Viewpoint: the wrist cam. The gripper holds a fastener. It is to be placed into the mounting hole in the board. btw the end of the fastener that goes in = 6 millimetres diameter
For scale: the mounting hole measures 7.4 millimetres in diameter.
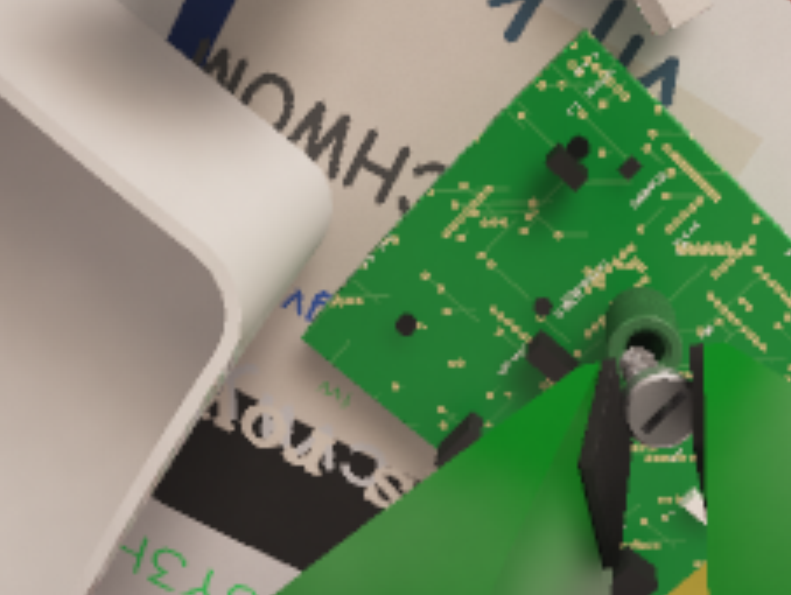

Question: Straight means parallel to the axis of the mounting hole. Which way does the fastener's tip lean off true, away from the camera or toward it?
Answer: Away
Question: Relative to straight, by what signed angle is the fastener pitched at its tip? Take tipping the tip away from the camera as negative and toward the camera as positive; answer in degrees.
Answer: -7.4°
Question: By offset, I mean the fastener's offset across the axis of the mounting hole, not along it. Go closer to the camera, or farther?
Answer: Farther.
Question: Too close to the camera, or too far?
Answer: Too close.
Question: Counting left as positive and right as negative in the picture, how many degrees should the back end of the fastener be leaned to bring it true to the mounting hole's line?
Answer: 6.1°
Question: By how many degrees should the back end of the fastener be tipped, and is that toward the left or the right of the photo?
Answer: 6.1°, toward the left.
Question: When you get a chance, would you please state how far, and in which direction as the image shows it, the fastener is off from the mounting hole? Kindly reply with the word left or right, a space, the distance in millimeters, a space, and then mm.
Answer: left 2 mm
